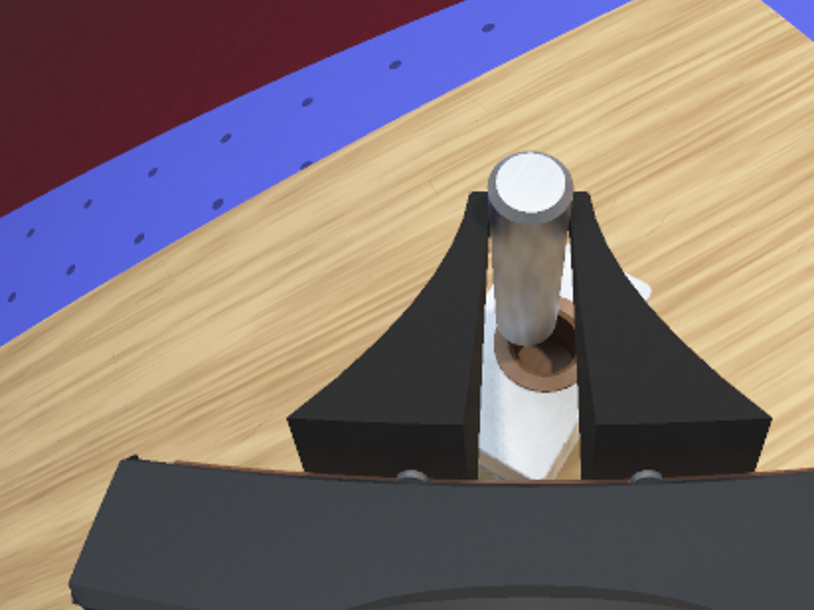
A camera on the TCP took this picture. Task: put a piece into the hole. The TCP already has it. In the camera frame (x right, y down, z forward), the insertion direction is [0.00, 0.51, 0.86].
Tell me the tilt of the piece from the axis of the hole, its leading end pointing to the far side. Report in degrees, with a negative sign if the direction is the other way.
0
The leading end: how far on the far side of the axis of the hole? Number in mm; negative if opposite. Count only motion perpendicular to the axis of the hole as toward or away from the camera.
4.2
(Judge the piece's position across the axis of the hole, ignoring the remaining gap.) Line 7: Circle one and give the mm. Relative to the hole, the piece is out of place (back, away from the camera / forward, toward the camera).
Back, away from the camera, 4.2 mm
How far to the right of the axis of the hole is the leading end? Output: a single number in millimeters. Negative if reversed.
-6.4
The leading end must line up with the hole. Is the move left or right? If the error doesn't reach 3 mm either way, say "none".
Right
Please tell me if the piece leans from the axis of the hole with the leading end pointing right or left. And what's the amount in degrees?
Left, 1 degree
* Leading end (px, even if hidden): (526, 319)
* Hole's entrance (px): (545, 341)
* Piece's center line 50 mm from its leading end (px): (528, 249)
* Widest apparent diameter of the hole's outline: 66 px
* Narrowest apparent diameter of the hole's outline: 61 px
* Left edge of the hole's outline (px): (512, 340)
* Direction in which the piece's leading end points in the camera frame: [-0.02, 0.50, 0.86]
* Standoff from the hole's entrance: 8.3 mm
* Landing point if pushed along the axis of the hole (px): (526, 329)
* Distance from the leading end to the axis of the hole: 7.6 mm
